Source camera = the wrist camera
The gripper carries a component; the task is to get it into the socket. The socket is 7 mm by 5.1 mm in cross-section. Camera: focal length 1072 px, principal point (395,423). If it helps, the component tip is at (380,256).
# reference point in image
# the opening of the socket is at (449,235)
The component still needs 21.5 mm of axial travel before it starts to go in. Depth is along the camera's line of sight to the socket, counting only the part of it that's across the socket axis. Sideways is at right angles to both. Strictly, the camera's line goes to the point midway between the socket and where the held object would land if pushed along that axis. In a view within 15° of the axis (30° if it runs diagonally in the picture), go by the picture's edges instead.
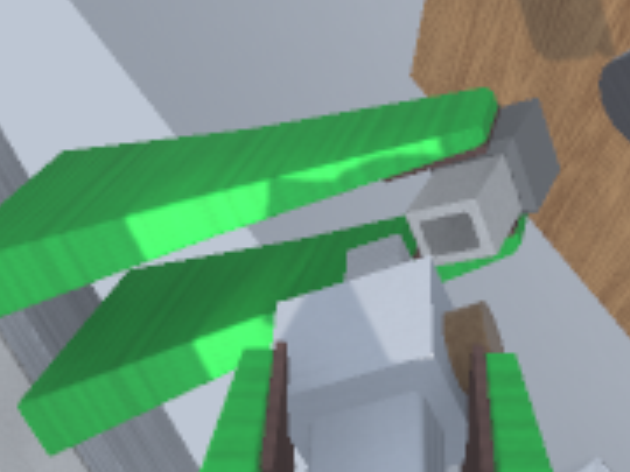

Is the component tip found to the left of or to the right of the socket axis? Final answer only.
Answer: Left
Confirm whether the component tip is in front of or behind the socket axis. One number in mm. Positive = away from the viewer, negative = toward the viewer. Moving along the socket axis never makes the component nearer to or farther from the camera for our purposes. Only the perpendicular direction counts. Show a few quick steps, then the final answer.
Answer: Tip at (380,256), socket at (449,235)
Gap along the axis ≈ 21.5 mm
Pushed straight in, it lands at (442,168)
Its miss has a component of 51.4 px toward the viewer
Scale that way ≈ 6.93 px/mm
Offset = 51.4 / 6.93 = 7.4 mm
Final answer: -7.4
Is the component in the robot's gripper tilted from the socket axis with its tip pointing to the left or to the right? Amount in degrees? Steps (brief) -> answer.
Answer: Tip at (380,256)
20 mm back along its center line: (378,385)
If it were straight, that would be at (305,361)
The difference has a component of 73.6 px to the right
At about 10.71 px/mm, that's 73.6 / 10.71 = 6.9 mm
Its back end leans asin(6.9 / 20) = 20° that way, so its tip points to the left
Final answer: Left, 20 degrees
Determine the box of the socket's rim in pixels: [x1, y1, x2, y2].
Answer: [417, 213, 480, 257]
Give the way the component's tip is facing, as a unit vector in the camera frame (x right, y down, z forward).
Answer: [0.00, -0.72, 0.70]
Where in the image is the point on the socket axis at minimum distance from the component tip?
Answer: (391,327)
